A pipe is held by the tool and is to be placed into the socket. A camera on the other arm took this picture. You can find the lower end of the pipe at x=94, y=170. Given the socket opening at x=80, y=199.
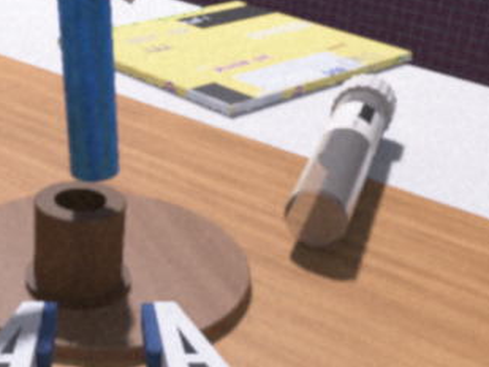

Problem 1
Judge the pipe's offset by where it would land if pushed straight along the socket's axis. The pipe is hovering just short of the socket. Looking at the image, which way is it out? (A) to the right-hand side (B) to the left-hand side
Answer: A
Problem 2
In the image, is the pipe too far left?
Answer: No
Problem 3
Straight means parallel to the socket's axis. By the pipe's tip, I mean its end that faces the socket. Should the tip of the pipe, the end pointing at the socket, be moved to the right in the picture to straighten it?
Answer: No
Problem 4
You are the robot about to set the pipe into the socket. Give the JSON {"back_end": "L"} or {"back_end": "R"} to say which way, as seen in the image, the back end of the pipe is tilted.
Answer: {"back_end": "L"}
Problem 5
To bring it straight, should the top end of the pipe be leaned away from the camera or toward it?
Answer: Lean it 2 degrees away from the camera.
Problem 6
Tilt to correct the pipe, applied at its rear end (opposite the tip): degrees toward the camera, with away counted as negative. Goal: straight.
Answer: -2°
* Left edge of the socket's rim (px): x=53, y=198
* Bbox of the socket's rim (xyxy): [53, 188, 107, 211]
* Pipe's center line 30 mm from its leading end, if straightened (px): x=100, y=39
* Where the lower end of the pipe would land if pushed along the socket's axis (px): x=93, y=203
